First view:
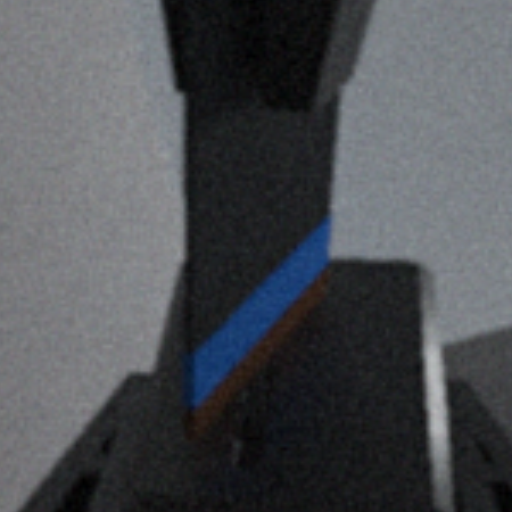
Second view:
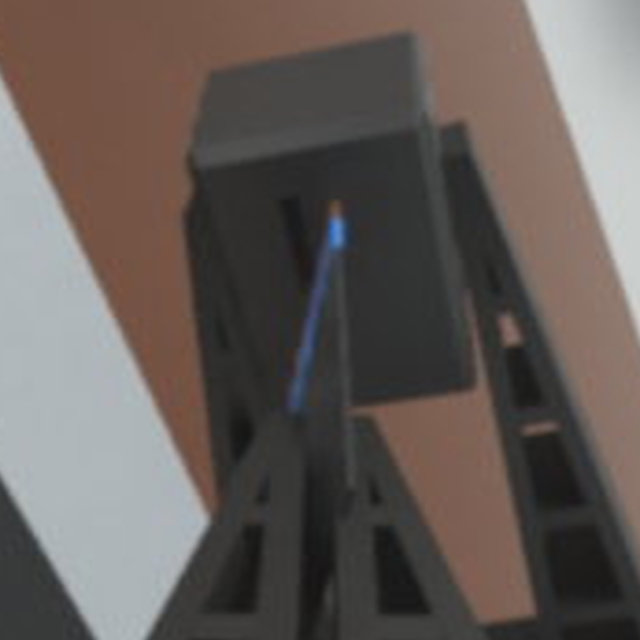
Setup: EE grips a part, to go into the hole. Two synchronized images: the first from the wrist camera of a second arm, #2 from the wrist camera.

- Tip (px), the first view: (261, 360)
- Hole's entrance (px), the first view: (260, 366)
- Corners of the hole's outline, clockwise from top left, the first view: (261, 284), (280, 285), (260, 466), (236, 465)
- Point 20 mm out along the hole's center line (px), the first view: (258, 189)
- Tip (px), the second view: (314, 298)
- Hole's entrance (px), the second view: (314, 298)
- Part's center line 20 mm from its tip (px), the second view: (316, 396)
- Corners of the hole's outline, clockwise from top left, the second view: (278, 201), (296, 198), (346, 385), (331, 387)
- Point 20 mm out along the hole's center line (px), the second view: (309, 398)
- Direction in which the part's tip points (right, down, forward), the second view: [-0.03, -0.61, 0.79]
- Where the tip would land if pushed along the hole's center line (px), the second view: (314, 296)
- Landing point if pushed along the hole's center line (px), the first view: (261, 363)
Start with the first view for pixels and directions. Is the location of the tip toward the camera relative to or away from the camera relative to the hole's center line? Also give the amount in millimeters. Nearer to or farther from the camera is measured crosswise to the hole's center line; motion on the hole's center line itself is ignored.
0 mm
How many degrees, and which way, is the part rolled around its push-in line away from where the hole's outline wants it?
24° clockwise.
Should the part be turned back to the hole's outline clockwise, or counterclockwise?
counterclockwise
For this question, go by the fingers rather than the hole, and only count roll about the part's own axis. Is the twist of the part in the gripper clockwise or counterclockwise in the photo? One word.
clockwise
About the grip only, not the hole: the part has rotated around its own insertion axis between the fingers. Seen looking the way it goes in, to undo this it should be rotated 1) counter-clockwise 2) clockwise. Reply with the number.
1
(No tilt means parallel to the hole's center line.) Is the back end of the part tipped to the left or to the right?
right
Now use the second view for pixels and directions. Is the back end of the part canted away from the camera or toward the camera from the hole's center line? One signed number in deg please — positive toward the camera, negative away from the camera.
1
